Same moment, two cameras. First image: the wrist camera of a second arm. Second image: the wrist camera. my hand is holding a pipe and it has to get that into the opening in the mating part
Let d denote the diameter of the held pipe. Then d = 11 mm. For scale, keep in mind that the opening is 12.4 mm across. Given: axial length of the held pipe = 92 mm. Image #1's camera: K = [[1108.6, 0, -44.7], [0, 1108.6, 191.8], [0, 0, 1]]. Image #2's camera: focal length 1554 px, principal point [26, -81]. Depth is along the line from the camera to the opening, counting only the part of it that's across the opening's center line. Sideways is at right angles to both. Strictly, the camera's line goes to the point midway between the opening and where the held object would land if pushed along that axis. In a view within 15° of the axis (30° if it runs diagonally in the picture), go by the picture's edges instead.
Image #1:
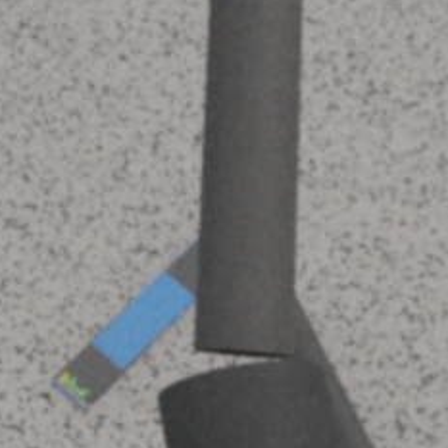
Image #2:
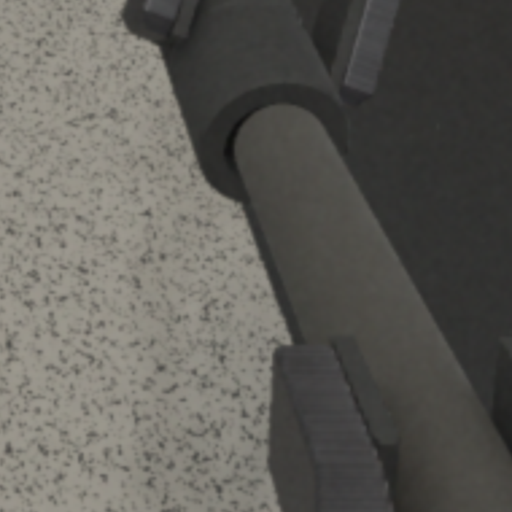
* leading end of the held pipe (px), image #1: [242, 353]
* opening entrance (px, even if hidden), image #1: [238, 382]
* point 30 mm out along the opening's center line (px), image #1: [187, 146]
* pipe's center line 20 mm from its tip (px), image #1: [249, 181]
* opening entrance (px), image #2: [274, 145]
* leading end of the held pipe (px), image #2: [281, 148]
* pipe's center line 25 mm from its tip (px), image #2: [323, 235]
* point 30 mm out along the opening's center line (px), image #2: [347, 320]
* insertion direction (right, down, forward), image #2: [-0.11, -0.47, 0.88]
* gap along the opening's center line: 2.9 mm
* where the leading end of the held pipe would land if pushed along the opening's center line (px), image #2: [275, 134]
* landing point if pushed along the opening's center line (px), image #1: [248, 378]

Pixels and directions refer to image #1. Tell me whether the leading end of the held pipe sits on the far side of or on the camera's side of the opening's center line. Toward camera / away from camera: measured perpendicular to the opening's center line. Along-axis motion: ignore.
camera's side

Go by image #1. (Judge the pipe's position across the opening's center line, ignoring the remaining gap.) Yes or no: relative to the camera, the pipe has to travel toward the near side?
No

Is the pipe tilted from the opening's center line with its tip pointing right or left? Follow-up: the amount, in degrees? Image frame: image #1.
14 degrees left

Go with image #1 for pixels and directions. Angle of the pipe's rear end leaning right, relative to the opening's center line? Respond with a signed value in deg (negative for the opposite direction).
14

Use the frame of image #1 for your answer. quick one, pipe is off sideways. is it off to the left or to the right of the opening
to the right

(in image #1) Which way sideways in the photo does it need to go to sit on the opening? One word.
left

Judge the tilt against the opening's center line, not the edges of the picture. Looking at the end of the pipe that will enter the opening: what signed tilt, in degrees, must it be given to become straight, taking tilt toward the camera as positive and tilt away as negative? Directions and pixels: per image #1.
9°

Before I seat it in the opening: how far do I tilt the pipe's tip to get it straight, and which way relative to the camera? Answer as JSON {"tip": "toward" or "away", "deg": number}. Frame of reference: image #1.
{"tip": "toward", "deg": 9}
